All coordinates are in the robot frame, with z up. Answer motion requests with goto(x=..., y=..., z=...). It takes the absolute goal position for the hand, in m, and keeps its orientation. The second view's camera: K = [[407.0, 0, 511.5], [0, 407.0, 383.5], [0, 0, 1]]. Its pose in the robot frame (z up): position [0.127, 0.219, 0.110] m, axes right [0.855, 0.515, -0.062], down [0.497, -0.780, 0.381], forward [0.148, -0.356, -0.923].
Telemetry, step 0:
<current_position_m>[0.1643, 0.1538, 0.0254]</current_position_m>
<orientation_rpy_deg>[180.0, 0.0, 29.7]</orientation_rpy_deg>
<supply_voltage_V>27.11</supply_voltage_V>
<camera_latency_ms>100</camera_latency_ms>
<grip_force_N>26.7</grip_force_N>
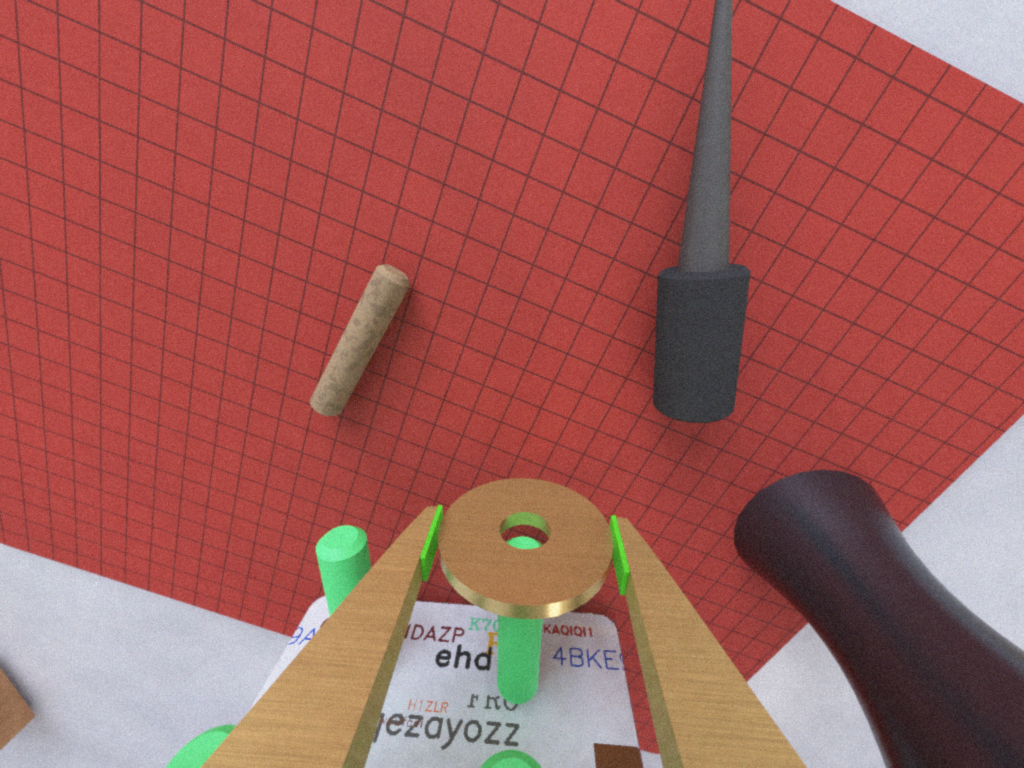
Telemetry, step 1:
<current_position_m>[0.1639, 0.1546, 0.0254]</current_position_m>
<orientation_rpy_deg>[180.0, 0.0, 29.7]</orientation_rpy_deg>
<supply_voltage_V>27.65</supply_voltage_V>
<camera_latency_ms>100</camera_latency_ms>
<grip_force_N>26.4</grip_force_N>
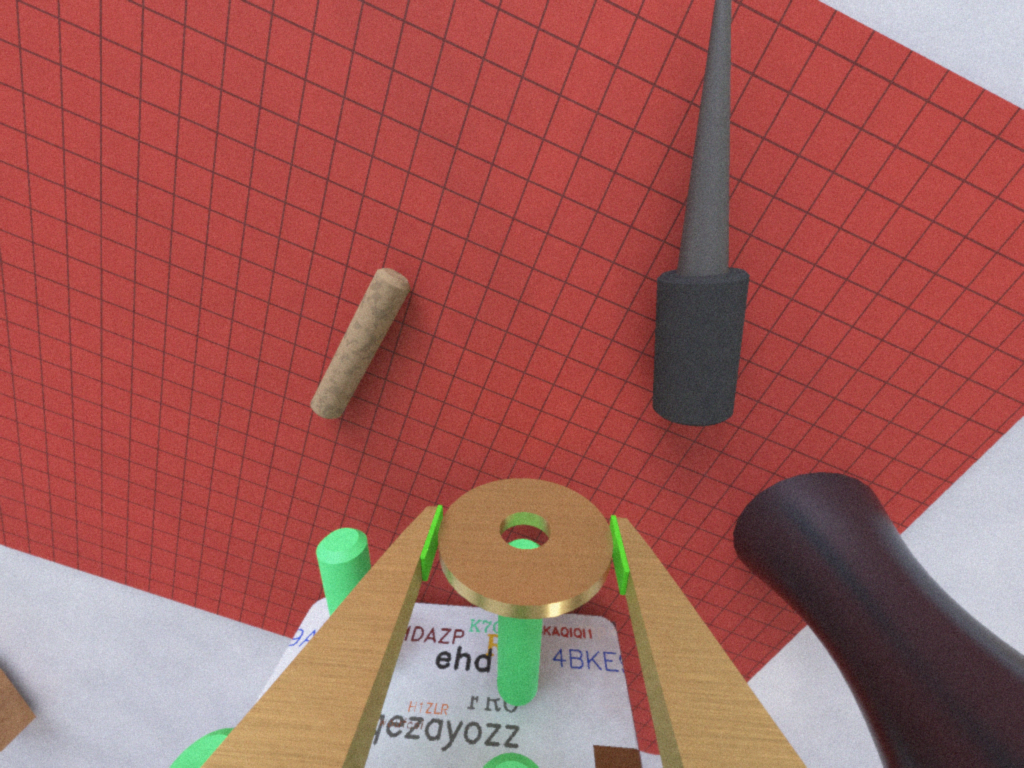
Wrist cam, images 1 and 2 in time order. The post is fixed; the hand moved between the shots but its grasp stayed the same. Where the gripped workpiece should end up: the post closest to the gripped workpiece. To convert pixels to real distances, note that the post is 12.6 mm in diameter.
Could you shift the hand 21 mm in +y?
goto(x=0.1639, y=0.1756, z=0.0254)
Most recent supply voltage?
27.65 V
